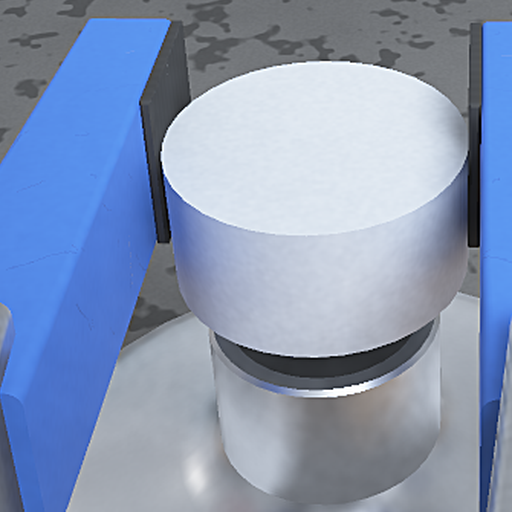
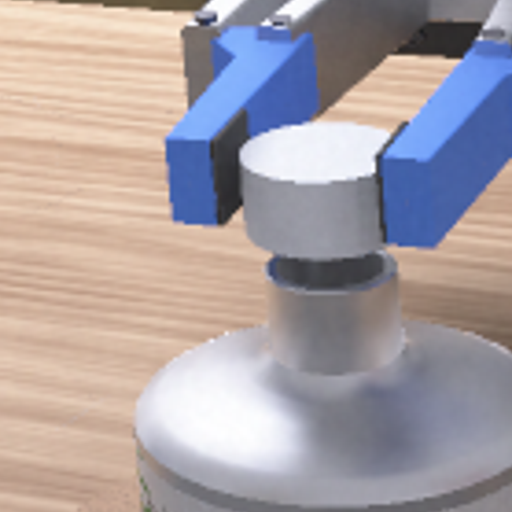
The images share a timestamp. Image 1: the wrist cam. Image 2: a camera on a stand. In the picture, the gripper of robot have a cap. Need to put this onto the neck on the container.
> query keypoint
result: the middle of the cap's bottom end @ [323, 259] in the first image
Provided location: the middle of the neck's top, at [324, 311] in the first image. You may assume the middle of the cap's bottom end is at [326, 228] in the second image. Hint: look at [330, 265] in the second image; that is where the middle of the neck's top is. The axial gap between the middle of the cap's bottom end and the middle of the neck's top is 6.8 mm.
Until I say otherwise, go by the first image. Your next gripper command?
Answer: It's lined up and straight, so guide it straight on.
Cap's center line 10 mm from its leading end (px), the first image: [318, 176]
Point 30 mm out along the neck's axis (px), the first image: [308, 53]
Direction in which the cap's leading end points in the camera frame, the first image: [0.00, 0.84, 0.54]
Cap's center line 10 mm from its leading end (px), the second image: [322, 173]
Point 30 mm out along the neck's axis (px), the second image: [318, 101]
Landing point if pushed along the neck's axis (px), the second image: [329, 264]
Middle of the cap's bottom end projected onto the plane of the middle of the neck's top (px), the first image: [327, 312]
